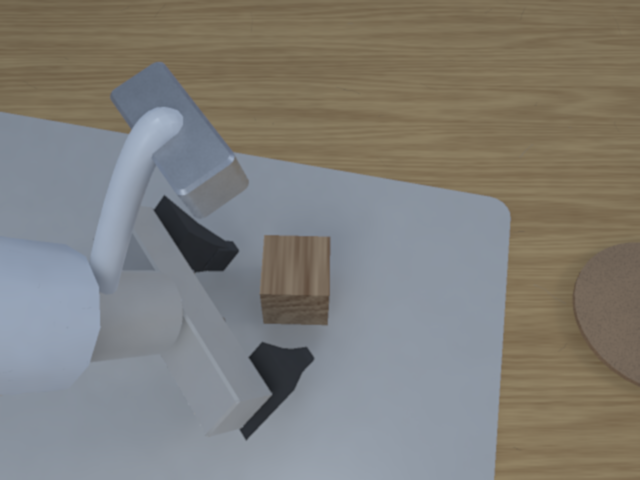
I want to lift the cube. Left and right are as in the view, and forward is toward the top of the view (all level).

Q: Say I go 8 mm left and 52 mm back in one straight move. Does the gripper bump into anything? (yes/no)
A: no
